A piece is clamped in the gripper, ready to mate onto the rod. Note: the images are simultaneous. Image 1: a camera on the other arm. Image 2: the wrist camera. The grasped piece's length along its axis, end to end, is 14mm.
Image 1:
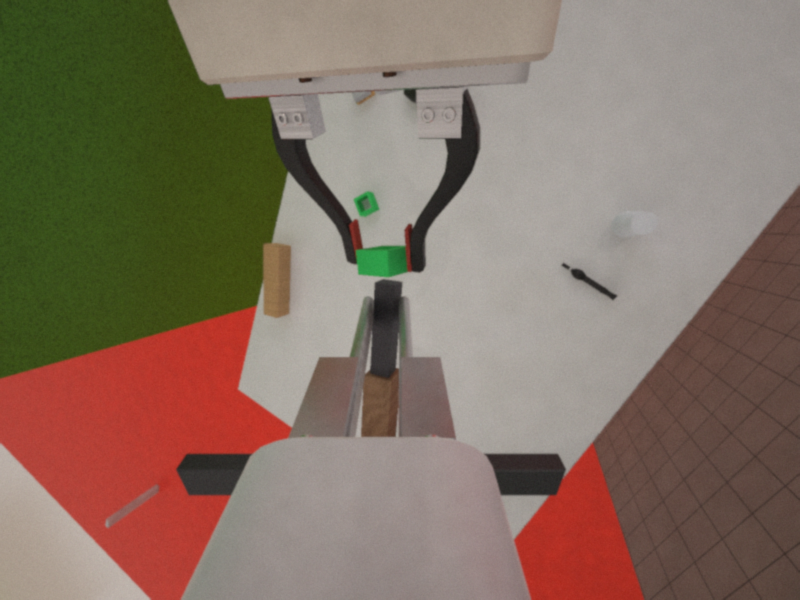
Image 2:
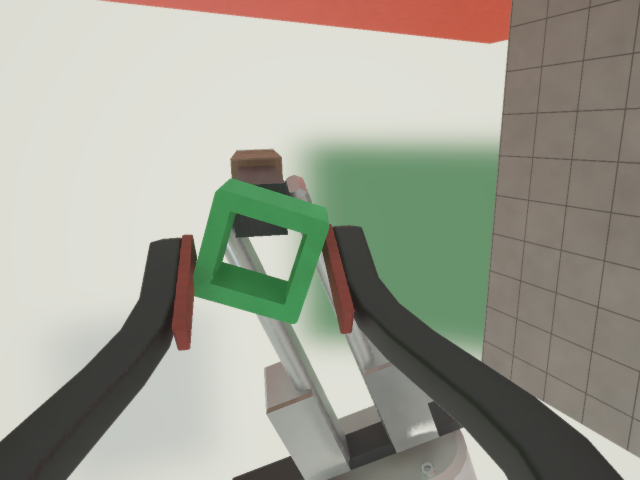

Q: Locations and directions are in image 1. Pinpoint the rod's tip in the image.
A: (388, 282)

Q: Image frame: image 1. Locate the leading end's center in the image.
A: (386, 272)

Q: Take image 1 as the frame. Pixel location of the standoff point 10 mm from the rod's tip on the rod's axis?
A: (390, 265)

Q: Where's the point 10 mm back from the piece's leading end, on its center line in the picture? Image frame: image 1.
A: (385, 255)

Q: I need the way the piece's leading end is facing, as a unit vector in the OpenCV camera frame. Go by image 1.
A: [0.06, 0.96, 0.26]

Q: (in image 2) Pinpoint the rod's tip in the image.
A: (260, 210)

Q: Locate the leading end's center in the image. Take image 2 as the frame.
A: (264, 240)

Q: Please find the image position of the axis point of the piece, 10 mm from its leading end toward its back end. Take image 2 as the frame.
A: (260, 253)

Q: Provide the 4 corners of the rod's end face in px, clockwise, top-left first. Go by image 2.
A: (231, 185), (285, 183), (287, 234), (235, 237)

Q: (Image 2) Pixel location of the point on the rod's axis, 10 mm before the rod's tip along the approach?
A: (261, 217)

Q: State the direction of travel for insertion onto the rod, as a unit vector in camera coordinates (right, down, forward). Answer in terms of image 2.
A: [-0.14, -0.23, 0.96]

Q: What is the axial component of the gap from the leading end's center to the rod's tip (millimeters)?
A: 6.8 mm

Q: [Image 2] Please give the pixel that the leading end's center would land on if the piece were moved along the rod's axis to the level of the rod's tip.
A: (264, 234)

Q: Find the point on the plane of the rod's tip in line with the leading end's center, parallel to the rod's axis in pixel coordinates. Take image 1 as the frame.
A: (386, 283)

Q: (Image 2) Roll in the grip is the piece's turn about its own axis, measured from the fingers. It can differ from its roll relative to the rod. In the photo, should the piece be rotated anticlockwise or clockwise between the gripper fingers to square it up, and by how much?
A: It should be rotated 20° anticlockwise between the fingers.

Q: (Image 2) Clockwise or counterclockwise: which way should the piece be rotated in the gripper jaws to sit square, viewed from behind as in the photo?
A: Counterclockwise

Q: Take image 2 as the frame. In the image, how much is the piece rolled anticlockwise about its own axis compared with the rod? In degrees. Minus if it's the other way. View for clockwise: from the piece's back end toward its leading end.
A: -19

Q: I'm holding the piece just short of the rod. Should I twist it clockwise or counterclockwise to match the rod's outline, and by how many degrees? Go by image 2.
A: Counterclockwise, 19 degrees.

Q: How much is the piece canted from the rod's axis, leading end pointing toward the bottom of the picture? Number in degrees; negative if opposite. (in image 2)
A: -3

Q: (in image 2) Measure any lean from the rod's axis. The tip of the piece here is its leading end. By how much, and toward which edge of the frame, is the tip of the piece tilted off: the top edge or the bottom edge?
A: 3° toward the top edge

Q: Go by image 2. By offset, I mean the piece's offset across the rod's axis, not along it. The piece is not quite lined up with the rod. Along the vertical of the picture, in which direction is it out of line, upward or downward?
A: Downward

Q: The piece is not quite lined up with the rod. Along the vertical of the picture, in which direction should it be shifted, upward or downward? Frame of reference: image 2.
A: Upward

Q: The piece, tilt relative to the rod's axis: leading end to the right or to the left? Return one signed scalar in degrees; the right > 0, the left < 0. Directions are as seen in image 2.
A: 7

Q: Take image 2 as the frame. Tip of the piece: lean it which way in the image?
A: Left

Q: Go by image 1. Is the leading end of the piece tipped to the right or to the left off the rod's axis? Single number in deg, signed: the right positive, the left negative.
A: 8

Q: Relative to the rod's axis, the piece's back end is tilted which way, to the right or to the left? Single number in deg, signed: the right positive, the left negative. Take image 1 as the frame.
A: -8
